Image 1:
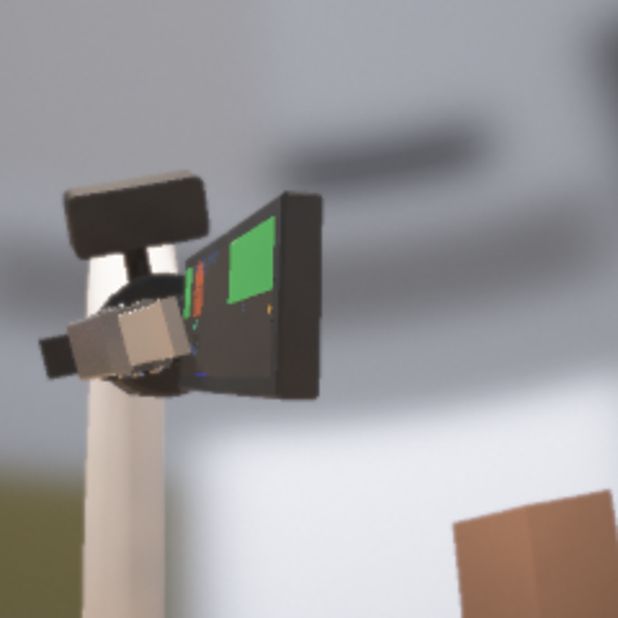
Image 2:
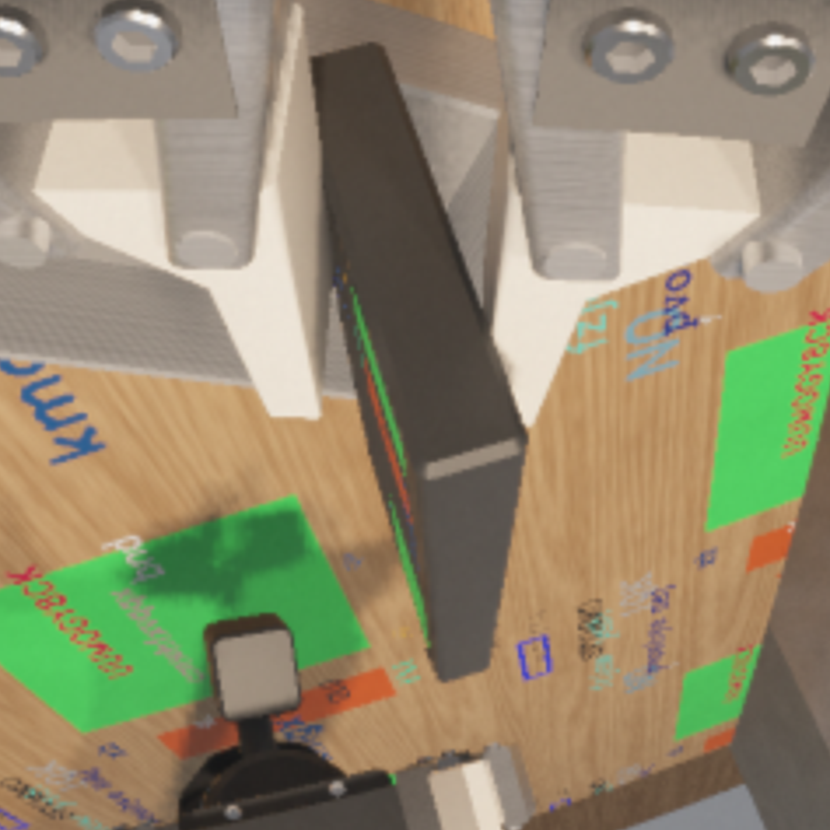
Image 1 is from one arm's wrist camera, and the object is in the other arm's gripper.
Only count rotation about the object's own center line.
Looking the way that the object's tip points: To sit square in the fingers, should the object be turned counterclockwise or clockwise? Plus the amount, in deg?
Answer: 19° clockwise
